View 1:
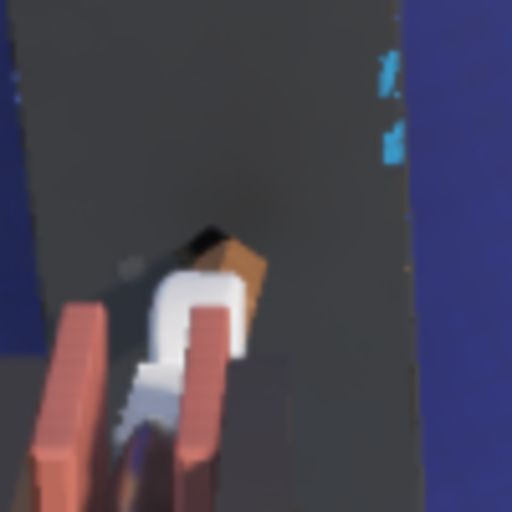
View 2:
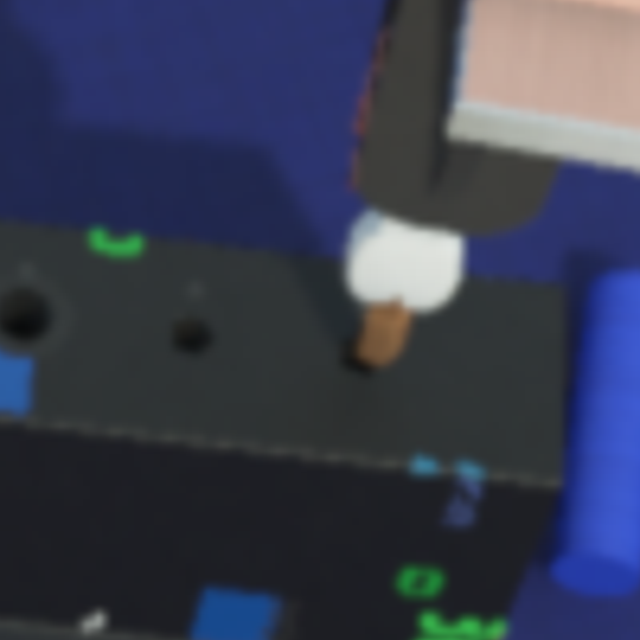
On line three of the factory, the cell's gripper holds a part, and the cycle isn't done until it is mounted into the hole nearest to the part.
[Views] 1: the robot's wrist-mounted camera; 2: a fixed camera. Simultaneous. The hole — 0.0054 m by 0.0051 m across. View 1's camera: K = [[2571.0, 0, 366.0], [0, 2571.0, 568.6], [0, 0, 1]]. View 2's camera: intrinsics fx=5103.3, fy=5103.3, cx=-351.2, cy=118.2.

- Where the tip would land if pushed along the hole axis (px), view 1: (234, 246)
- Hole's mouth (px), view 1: (212, 263)
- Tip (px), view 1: (231, 271)

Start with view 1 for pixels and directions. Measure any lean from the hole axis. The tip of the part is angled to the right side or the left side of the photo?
It is angled to the right side.

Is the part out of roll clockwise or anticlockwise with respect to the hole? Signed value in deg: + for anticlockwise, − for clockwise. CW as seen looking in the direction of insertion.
-3.8
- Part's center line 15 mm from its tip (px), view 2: (398, 277)
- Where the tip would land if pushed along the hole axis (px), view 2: (370, 368)
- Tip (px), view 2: (377, 347)

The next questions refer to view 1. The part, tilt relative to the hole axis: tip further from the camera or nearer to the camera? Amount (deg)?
0.6 deg nearer
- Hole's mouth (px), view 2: (360, 354)
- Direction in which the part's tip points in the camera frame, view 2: [-0.04, 0.56, 0.83]
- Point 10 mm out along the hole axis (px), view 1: (205, 314)
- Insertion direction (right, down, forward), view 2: [-0.03, 0.51, 0.86]
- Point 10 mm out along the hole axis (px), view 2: (374, 312)

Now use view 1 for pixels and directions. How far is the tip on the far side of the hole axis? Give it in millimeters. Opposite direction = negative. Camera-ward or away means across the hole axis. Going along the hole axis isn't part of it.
-1.5
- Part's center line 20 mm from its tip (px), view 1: (197, 383)
